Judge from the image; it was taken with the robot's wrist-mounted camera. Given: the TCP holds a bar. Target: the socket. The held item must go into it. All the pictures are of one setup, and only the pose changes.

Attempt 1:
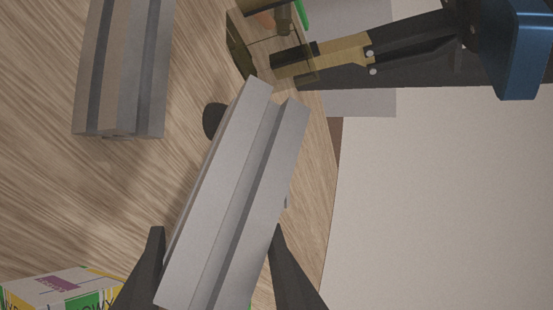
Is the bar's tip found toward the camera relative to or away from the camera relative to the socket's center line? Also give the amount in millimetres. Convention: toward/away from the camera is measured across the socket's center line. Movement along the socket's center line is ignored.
away, 2.4 mm
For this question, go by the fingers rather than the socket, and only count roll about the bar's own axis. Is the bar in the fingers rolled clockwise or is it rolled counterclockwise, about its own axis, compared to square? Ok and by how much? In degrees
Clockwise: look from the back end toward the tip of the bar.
clockwise, 19 degrees
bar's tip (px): (266, 108)

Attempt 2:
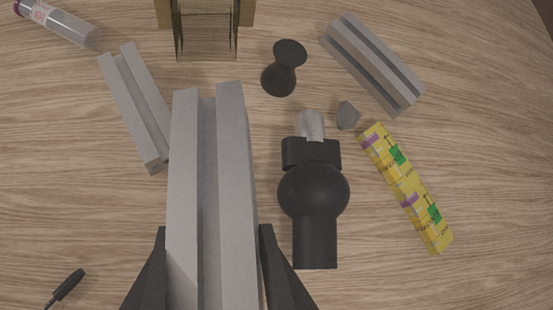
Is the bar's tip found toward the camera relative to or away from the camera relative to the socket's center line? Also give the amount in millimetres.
toward, 1.6 mm
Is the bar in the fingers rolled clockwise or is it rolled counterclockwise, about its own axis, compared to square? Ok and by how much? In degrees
counterclockwise, 11 degrees
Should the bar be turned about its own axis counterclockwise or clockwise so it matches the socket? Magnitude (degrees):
clockwise, 11 degrees
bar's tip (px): (213, 106)

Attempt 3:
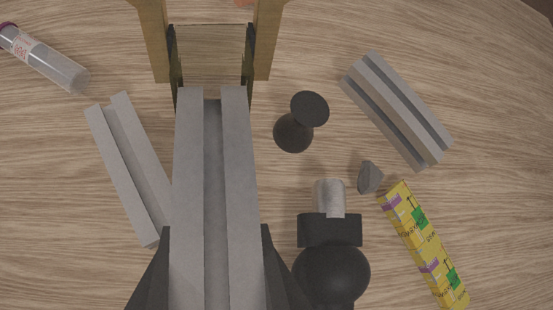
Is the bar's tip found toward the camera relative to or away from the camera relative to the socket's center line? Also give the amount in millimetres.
0.0 mm
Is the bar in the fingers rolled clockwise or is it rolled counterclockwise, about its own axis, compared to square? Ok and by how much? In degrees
0 degrees
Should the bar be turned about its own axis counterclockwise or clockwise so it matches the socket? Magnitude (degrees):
0 degrees
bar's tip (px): (212, 108)

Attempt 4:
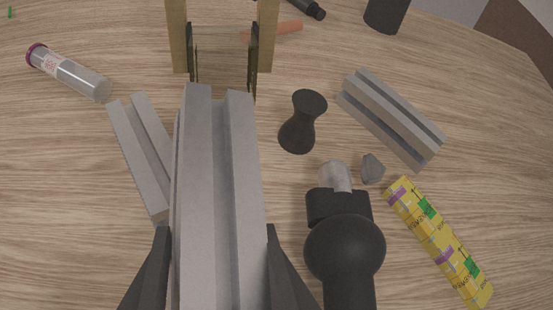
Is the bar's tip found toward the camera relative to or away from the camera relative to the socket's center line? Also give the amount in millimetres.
away, 0.9 mm
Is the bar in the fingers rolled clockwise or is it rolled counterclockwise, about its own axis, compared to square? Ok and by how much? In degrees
clockwise, 16 degrees
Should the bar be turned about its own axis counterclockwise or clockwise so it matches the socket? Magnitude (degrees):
counterclockwise, 16 degrees
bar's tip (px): (210, 108)

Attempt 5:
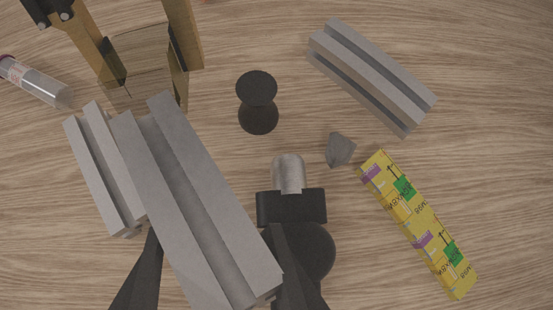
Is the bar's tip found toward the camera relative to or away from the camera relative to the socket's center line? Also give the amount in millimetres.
toward, 5.8 mm
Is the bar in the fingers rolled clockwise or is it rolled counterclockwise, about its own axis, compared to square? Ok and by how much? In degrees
counterclockwise, 10 degrees
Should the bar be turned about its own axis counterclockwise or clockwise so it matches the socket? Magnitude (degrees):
counterclockwise, 2 degrees
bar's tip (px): (148, 124)

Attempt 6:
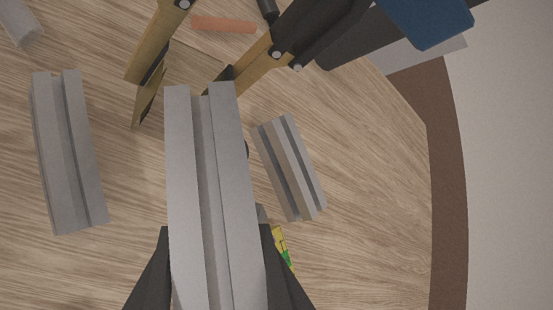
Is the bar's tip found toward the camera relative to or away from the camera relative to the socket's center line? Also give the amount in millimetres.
toward, 18.8 mm
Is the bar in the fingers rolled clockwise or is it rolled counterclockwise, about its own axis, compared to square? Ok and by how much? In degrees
0 degrees
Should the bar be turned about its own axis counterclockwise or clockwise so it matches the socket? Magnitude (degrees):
clockwise, 34 degrees
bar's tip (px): (200, 105)

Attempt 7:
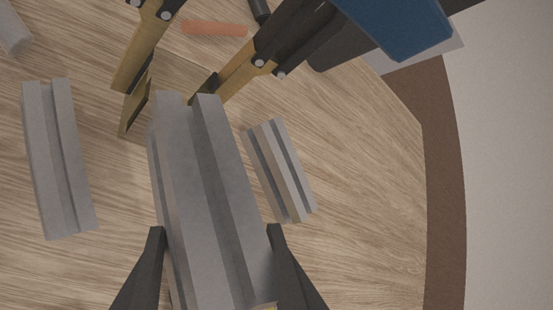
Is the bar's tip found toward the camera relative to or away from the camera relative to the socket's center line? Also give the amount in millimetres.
toward, 17.9 mm
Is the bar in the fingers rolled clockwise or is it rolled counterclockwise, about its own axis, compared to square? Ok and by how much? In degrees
clockwise, 19 degrees
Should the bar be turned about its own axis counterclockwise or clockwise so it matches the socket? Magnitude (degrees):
clockwise, 15 degrees
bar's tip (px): (180, 115)

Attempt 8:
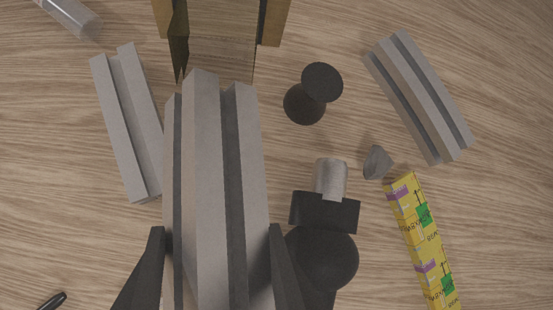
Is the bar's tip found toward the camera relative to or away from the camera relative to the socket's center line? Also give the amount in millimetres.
away, 5.8 mm
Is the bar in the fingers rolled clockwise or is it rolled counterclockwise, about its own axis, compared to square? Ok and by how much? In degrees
clockwise, 30 degrees
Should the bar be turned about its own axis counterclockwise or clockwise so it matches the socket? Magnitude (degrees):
counterclockwise, 31 degrees
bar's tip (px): (209, 95)
